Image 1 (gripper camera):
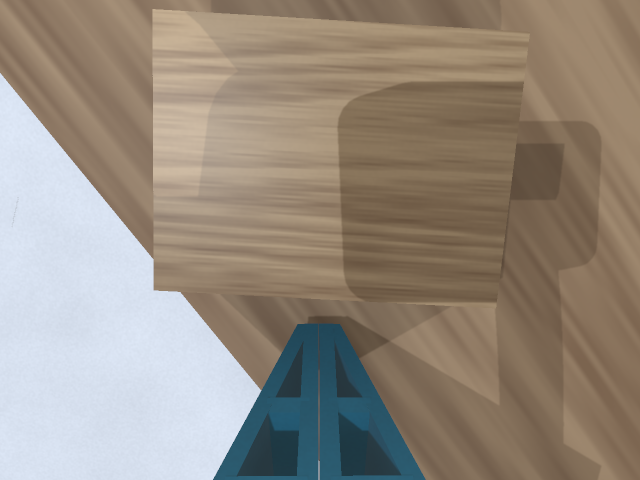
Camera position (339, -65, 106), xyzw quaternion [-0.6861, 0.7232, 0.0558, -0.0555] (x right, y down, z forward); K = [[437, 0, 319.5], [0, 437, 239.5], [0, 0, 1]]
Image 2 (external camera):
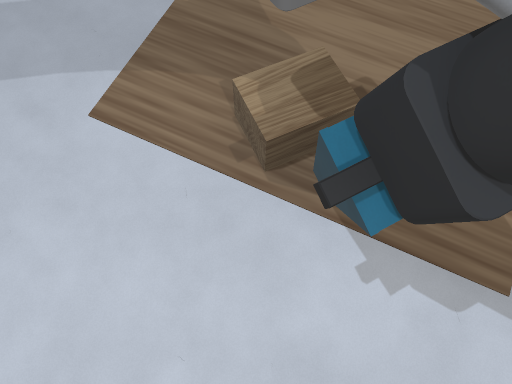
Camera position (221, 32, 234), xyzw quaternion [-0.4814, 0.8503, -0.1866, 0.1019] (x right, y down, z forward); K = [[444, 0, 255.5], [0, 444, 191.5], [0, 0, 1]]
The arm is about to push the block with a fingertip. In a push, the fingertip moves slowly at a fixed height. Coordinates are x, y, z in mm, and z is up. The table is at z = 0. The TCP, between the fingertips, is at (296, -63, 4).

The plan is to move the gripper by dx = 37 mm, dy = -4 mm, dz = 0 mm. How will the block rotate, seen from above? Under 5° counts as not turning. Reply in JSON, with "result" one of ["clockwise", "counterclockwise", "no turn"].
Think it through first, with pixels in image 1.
The push goes from (318, 351) to (329, 198).
In image 1, it goes mostly up.
The center of mass is at (330, 167).
The push's line passes through the center of mass.
Pushing up, through the center of mass, slides it with almost no turn.
Answer: {"result": "no turn"}

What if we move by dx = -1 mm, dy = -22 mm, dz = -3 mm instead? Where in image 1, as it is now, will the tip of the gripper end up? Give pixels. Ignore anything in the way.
(407, 347)

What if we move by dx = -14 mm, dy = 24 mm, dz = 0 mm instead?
(226, 408)
